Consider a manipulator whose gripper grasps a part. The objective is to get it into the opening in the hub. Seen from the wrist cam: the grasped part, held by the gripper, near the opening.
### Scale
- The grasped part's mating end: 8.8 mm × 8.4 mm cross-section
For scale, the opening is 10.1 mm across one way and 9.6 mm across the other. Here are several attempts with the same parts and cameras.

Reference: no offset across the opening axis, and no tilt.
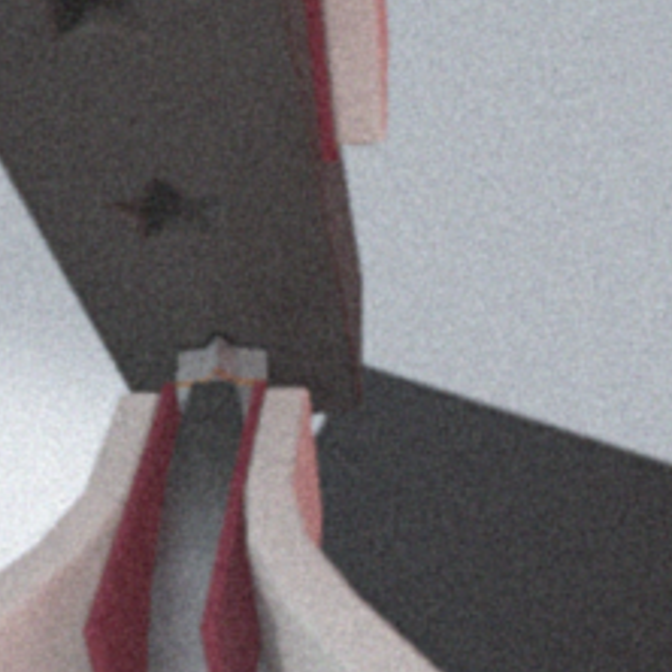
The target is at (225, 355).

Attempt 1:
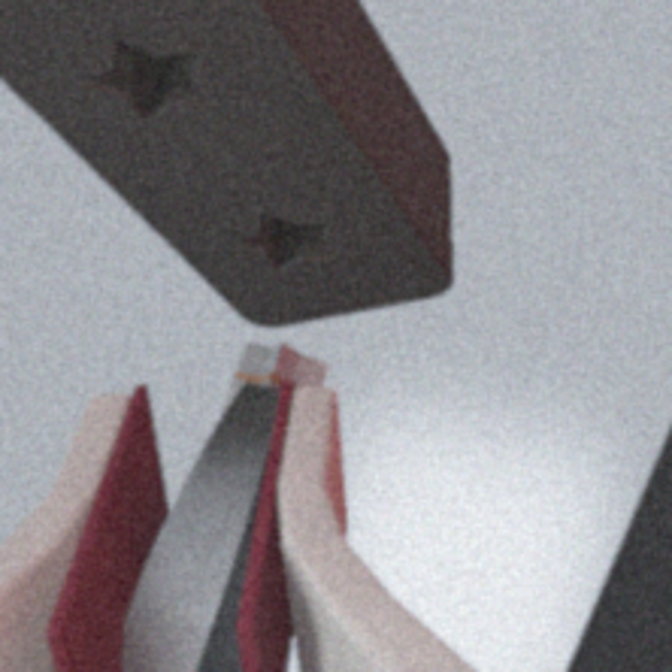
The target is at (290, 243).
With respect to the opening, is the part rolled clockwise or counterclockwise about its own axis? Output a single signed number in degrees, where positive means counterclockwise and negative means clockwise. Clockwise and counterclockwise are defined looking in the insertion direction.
-18.2
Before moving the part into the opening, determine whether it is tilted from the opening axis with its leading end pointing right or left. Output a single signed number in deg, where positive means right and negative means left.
16.4
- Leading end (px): (290, 357)
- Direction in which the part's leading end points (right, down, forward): [0.28, -0.92, 0.26]

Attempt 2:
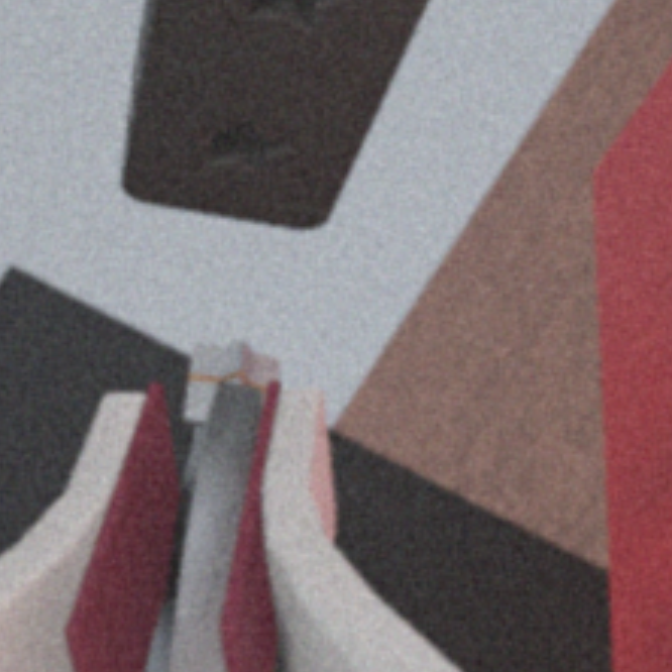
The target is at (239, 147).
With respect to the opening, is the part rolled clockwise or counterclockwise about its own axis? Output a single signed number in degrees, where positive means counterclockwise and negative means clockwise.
-0.9
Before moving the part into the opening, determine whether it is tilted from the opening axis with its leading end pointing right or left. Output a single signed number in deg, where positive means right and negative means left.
2.2
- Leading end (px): (235, 356)
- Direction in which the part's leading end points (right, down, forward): [0.05, -0.94, 0.33]

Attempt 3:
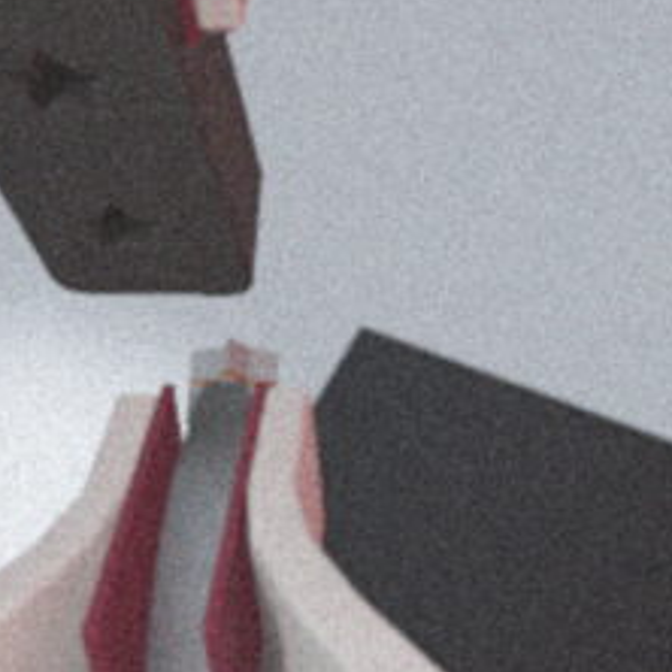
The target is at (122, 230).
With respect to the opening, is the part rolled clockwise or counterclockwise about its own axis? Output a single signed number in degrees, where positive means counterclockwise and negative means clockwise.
0.0
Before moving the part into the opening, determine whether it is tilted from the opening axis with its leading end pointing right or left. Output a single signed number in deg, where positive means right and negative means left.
-0.1
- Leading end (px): (238, 356)
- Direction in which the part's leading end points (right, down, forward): [0.02, -0.93, 0.36]

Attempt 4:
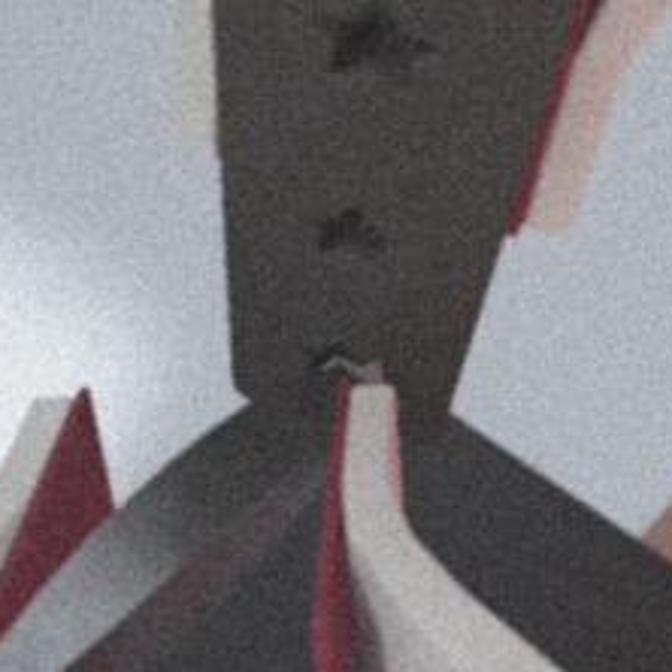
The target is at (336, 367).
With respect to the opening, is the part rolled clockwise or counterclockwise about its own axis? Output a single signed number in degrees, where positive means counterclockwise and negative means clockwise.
-6.4
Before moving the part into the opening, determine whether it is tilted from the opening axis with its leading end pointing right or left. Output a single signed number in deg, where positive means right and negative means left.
21.8
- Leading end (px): (365, 388)
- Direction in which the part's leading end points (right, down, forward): [0.44, -0.49, 0.75]

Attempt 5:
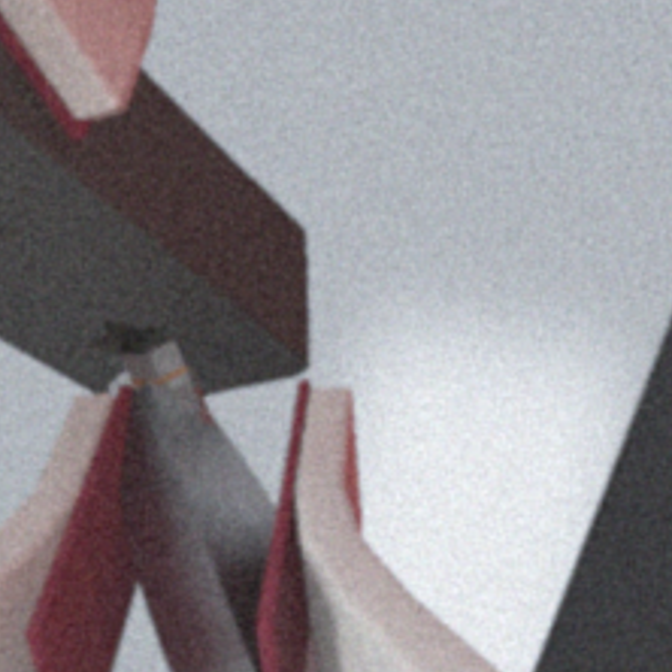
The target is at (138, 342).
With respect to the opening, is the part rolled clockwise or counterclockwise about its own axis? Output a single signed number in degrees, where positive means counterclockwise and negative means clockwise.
4.3
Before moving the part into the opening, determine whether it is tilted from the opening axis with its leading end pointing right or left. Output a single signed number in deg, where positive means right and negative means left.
-17.6
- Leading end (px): (149, 367)
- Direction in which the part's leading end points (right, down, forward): [-0.40, -0.81, 0.42]

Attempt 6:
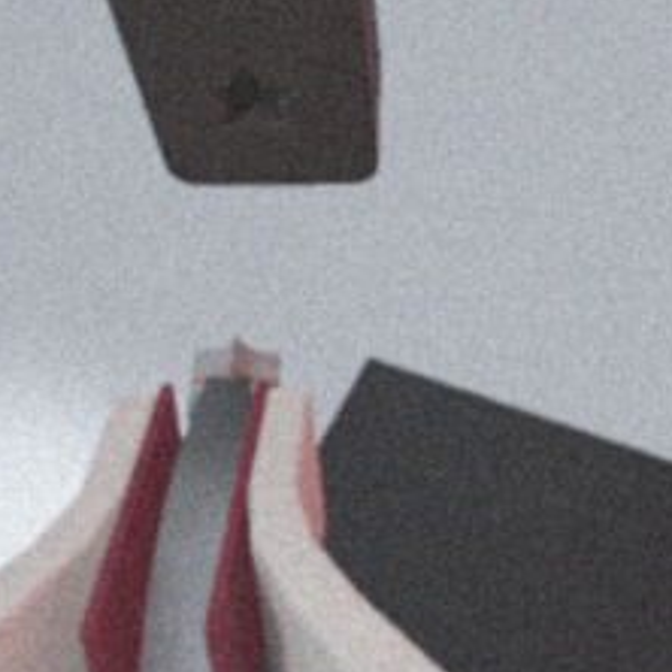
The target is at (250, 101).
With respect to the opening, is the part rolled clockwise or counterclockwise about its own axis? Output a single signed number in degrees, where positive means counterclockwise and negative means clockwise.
-2.4
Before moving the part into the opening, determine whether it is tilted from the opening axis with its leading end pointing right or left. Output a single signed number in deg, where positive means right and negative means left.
2.5
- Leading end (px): (240, 358)
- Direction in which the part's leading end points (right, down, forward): [0.03, -0.90, 0.44]

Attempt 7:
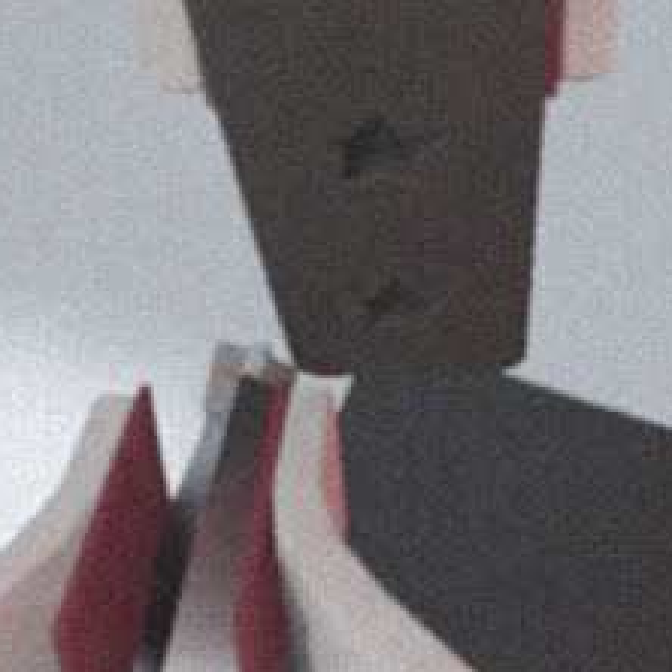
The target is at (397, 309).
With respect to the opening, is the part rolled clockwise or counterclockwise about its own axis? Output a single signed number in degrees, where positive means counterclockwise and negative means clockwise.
-28.0
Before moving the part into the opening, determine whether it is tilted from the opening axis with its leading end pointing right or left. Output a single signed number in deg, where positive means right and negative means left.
9.2
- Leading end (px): (254, 360)
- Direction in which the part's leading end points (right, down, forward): [0.11, -0.87, 0.48]
